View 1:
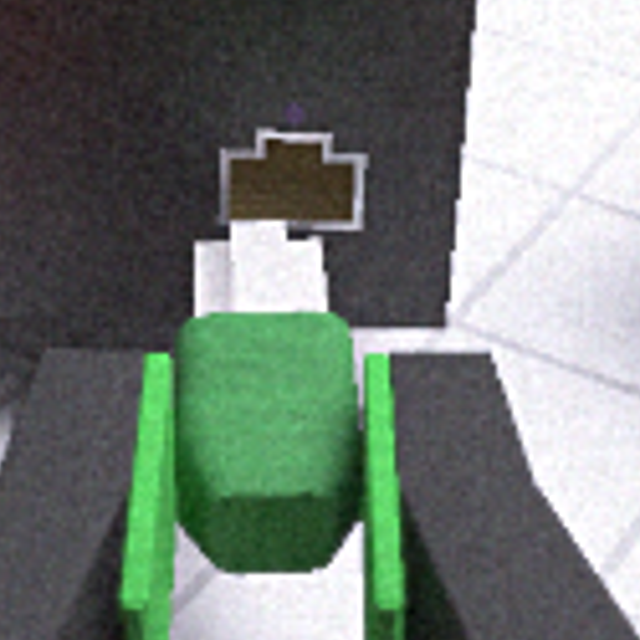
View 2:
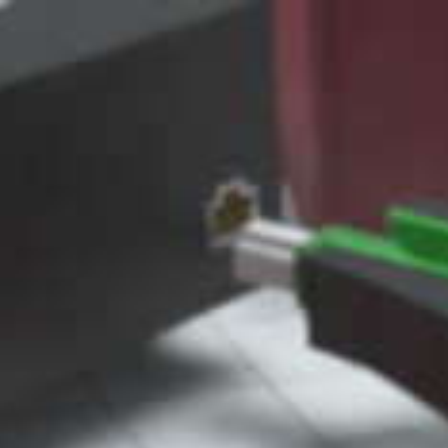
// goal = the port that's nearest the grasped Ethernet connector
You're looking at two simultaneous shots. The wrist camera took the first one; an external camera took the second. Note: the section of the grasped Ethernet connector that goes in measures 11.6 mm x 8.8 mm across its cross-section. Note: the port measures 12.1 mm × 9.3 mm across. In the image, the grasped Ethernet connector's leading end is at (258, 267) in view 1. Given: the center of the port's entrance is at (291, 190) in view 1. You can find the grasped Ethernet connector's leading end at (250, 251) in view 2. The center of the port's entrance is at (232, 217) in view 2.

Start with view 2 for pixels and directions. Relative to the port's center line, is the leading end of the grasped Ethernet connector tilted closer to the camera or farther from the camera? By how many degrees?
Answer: Closer, 3°
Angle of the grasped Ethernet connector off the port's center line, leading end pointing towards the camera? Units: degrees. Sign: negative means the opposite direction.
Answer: 3
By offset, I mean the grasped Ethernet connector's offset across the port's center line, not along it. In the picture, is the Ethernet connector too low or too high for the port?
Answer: It's too low in the picture.
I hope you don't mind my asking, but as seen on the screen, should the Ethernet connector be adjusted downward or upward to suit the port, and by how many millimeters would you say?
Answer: Upward, 5.4 mm
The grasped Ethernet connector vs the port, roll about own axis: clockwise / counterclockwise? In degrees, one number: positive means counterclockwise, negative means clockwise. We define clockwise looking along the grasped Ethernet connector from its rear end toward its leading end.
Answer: 2
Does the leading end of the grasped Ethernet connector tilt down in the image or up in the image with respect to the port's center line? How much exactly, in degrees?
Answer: Down, 1°
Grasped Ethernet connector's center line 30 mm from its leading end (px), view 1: (269, 485)
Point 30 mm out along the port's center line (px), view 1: (289, 390)
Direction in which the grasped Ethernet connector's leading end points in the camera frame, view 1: [-0.05, -0.45, 0.89]
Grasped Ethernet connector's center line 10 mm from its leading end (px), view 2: (293, 262)
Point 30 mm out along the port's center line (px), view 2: (357, 250)
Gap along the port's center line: 6.5 mm
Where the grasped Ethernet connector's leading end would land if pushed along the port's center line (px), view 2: (224, 244)
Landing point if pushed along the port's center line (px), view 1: (259, 228)
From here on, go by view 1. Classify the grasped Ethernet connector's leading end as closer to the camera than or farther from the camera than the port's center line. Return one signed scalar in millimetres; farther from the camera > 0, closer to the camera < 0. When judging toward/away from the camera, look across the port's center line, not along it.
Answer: 4.5
